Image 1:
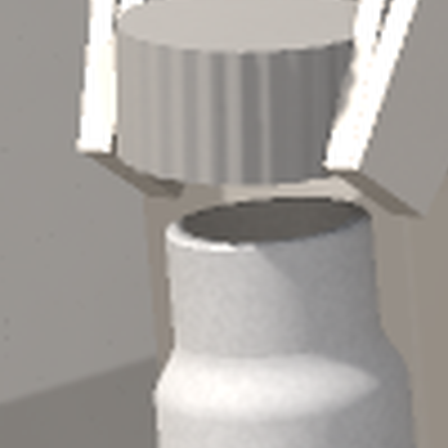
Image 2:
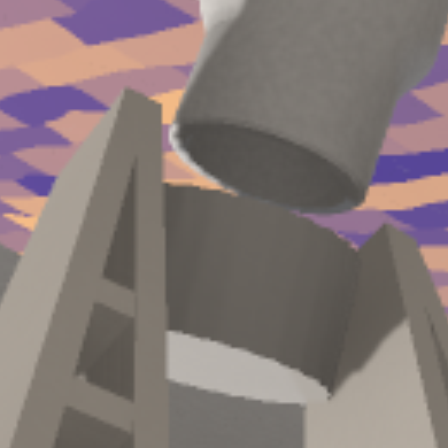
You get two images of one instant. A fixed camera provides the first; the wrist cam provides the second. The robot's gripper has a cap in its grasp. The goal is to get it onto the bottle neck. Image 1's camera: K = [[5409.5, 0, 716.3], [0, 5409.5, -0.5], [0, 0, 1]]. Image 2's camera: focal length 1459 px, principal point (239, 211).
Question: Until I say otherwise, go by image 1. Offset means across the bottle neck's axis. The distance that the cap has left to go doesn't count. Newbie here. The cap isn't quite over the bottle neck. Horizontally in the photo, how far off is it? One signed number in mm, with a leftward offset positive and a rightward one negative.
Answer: +1 mm

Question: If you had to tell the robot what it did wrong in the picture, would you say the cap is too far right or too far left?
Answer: I'd say it's too far left.

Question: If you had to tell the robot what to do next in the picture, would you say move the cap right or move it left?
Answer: I'd say move it right.

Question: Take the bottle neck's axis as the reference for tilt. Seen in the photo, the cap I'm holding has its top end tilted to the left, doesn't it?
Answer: No

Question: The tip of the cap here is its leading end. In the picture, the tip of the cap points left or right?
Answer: left

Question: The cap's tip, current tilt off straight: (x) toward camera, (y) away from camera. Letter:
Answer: y
